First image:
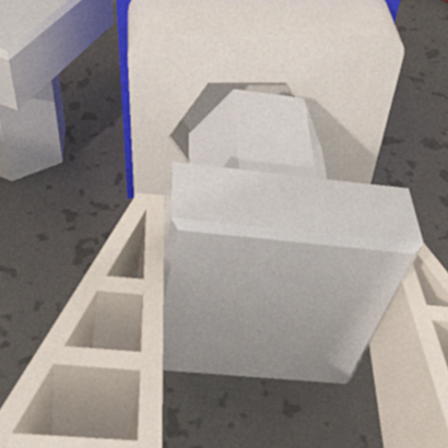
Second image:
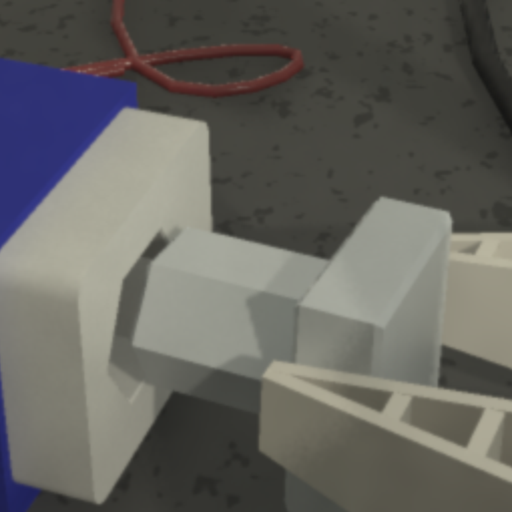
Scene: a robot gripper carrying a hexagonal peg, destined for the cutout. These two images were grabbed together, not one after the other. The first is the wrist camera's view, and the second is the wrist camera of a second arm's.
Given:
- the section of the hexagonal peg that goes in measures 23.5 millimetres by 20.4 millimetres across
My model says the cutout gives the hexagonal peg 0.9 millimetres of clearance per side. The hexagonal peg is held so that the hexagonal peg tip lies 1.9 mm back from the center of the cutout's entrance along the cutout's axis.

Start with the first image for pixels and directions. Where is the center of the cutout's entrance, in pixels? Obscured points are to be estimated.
(242, 136)

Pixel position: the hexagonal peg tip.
(256, 138)

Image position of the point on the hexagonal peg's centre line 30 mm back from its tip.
(267, 267)

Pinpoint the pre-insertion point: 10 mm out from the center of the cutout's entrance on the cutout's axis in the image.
(248, 174)

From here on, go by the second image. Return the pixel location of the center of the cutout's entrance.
(146, 315)

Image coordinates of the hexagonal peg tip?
(163, 303)

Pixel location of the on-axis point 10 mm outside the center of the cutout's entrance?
(208, 329)

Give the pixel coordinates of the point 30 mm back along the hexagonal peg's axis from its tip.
(352, 352)

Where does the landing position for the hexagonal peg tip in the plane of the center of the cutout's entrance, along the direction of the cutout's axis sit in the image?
(151, 300)

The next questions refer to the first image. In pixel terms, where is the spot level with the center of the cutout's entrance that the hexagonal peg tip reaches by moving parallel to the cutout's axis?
(254, 131)

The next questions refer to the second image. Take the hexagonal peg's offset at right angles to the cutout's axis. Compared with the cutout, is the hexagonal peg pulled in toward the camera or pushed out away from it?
Pushed out

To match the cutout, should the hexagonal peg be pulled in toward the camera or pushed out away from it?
Pulled in

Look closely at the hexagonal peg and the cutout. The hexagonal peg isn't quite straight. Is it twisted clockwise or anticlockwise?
clockwise

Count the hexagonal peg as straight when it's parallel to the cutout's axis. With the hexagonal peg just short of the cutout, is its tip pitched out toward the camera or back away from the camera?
Back away from the camera

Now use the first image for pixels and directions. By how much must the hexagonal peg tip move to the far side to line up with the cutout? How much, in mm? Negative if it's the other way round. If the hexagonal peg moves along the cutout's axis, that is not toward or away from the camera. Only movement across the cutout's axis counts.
0.8
